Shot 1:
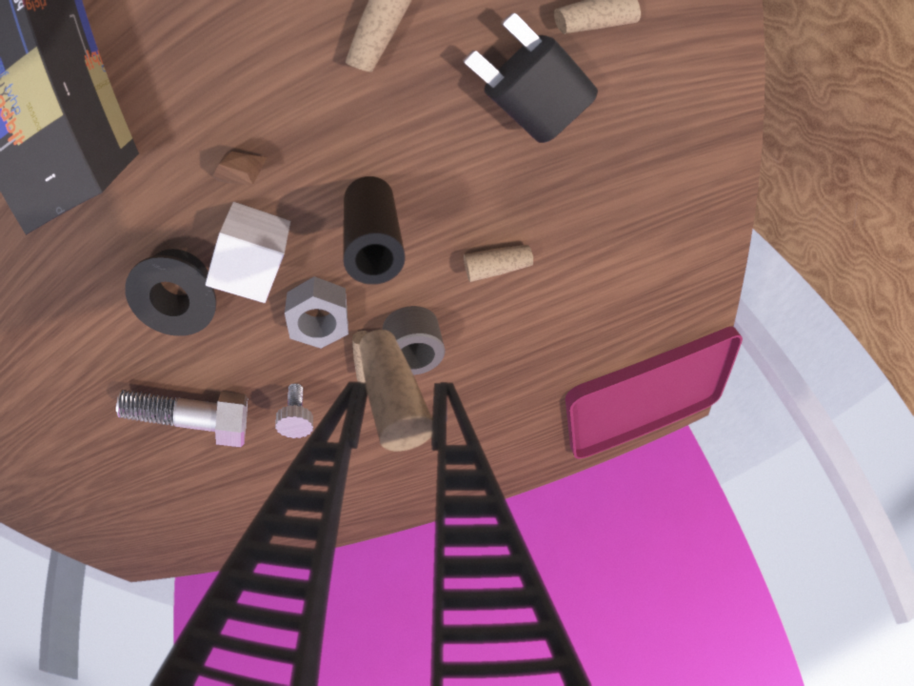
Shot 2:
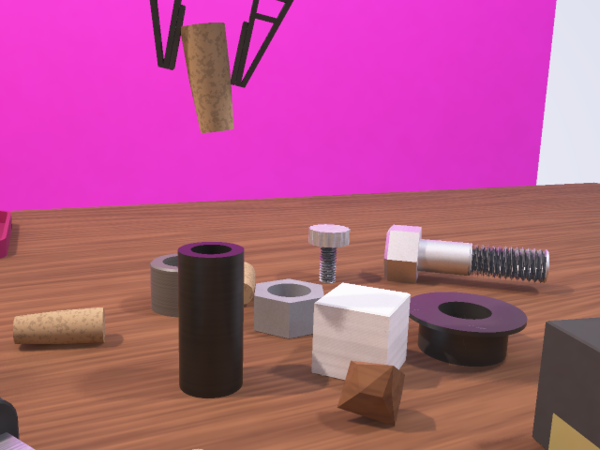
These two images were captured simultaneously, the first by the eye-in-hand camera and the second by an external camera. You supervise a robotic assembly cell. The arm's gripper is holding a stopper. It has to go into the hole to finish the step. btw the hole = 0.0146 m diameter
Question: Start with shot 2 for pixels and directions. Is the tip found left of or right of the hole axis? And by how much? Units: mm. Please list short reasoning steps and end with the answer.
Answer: Tip at (217, 130), hole at (211, 249)
Gap along the axis ≈ 41.7 mm
Pushed straight in, it lands at (217, 247)
Its miss has a component of 5.8 px right
Scale that way ≈ 2.82 px/mm
Offset = 5.8 / 2.82 = 2.1 mm
=> 2.1 mm right

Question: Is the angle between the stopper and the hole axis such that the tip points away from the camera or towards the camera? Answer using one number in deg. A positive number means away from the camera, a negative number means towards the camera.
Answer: 1

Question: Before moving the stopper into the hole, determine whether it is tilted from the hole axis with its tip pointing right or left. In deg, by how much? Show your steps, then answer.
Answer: Tip at (217, 130)
30 mm back along its center line: (204, 40)
If it were straight, that would be at (217, 40)
The difference has a component of 13.1 px left
At about 3.02 px/mm, that's 13.1 / 3.02 = 4.3 mm
Its tail end leans asin(4.3 / 30) = 8° that way, so its tip points right
=> 8° right

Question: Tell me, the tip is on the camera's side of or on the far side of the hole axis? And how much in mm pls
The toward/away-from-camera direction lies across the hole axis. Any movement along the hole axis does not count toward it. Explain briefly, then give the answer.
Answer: Shot 2: tip at (217, 130), hole at (211, 249)
Shot 1: tip at (377, 343), hole at (374, 260)
Let g be the gap along the axis, d the offset away from shot 2's camera, and s the offset to the right in shot 2
s ≈ 2.0 mm
In shot 2 it looks 41.0 mm out along the axis: 0.97 g + 0.24 d = 41.0
In shot 1 it looks 25.7 mm out along the axis: 0.57 g + 0.82 d + 0.03 s = 25.7
Solving: g = 41.7 mm, d = 2.3 mm
=> 2.3 mm to the far side
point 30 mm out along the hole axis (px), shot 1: (380, 312)
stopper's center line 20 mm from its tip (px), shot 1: (393, 392)
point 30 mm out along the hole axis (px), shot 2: (211, 165)
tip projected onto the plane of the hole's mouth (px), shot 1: (369, 265)
